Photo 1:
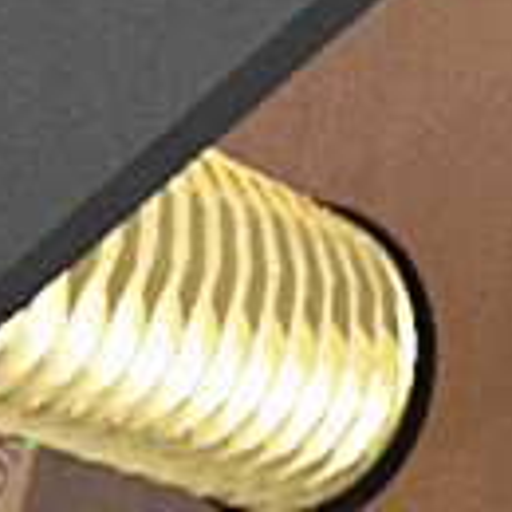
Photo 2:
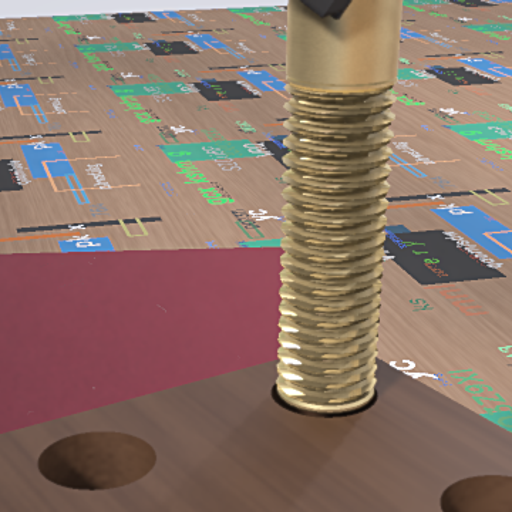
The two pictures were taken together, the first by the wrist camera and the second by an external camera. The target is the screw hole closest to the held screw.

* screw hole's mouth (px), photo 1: (294, 362)
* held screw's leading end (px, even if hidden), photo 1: (291, 359)
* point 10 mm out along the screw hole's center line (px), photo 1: (210, 328)
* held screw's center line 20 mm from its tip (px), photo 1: (115, 285)
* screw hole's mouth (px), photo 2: (324, 393)
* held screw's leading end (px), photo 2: (325, 392)
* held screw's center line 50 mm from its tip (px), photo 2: (337, 143)
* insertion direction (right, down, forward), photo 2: [0.01, 0.89, 0.46]
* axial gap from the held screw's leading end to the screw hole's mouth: 0 mm
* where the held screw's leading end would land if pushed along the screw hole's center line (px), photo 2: (325, 393)
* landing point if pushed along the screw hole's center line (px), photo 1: (293, 359)

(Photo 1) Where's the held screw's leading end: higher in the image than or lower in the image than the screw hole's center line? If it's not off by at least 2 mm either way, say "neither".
neither
